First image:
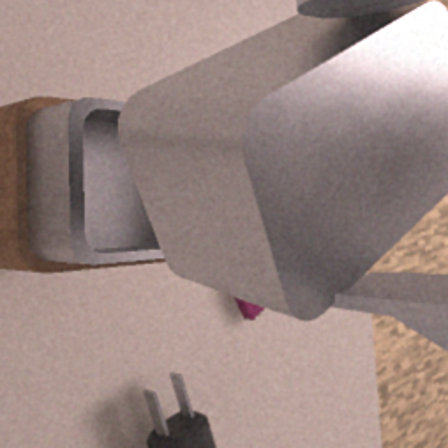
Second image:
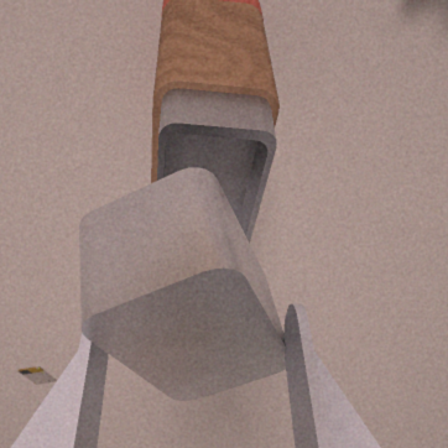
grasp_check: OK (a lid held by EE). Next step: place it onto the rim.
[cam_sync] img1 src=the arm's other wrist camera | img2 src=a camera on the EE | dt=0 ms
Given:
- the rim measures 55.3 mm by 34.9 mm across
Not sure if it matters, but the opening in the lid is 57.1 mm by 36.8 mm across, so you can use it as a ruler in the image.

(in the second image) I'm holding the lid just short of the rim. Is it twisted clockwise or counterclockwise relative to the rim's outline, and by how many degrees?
Counterclockwise, 28 degrees.

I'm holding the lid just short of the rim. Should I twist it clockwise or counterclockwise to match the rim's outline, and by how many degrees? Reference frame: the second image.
Clockwise, 28 degrees.

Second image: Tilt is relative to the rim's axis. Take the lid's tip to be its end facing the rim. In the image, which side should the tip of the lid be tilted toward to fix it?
Right

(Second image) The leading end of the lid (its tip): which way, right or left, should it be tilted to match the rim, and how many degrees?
Right, 10°

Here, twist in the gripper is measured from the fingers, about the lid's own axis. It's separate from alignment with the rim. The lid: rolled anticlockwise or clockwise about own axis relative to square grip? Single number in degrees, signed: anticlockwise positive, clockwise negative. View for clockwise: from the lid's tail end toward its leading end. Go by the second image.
23

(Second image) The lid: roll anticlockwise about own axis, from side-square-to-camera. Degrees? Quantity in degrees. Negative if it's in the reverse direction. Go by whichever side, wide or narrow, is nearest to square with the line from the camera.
17
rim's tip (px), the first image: (178, 182)
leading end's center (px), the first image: (253, 137)
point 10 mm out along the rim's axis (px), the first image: (205, 180)
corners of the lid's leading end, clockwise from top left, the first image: (104, 105), (320, 2), (353, 158), (177, 292)
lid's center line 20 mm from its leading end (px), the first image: (327, 145)
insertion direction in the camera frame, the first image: [-0.74, 0.03, 0.67]
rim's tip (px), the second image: (208, 200)
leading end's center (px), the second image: (183, 256)
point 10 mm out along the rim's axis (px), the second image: (209, 222)
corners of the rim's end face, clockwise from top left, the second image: (159, 121), (280, 132), (245, 258), (154, 252)
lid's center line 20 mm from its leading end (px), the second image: (193, 312)
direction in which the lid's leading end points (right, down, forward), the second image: [-0.17, -0.80, 0.57]
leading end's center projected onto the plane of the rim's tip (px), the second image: (184, 198)
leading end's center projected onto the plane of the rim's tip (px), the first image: (177, 147)
